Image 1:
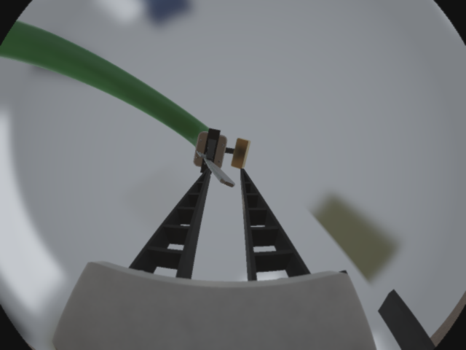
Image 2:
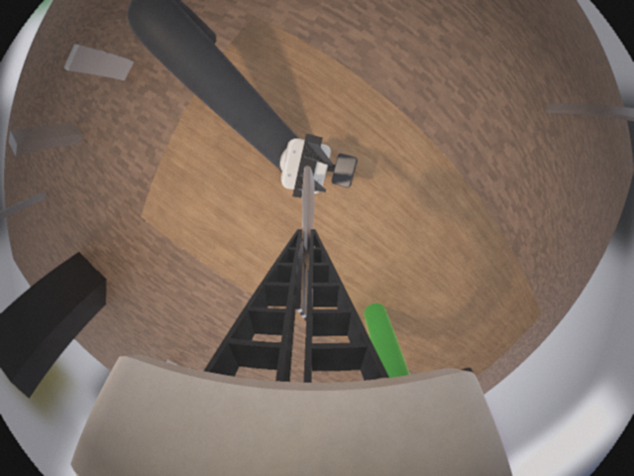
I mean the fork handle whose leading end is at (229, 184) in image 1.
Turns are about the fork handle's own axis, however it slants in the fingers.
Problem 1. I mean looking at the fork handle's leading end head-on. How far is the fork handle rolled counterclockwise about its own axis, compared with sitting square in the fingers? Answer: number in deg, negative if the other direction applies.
-16
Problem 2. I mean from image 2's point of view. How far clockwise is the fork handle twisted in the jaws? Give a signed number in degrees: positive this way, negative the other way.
-16
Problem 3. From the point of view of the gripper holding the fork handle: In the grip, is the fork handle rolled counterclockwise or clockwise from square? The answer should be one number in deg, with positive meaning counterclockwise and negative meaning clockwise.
+16
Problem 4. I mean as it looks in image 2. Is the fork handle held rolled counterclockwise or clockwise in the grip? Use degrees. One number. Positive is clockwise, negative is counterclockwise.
-16
